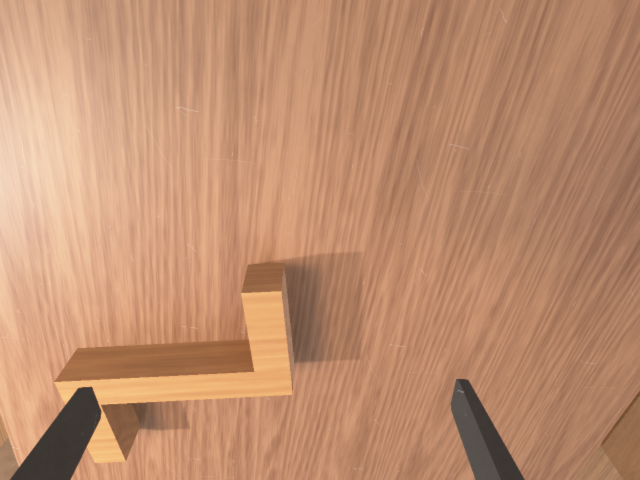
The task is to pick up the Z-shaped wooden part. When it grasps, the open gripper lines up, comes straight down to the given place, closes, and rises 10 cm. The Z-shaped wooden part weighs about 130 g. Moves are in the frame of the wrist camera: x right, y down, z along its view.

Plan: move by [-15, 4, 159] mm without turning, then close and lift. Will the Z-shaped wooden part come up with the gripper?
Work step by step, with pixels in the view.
Open fingertips: [204, 311] and [352, 308]
Their height above the table: 14 mm
Way in: clear.
The fingers overlap it by 18 mm from their tips.
Width at the pads: 23 mm
Once gripped, the pads press on it head-on.
Weight: about 130 g
Center of mass: [182, 370], 82 mm horizontally from the middle of where it's gripped
The pads can hold that.
Answer: Yes.

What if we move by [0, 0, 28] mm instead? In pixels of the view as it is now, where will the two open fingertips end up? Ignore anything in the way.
[141, 367] and [427, 362]

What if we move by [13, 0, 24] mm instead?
[176, 371] and [468, 365]

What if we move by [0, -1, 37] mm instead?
[151, 356] and [420, 351]

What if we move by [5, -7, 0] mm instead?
[113, 375] and [469, 368]
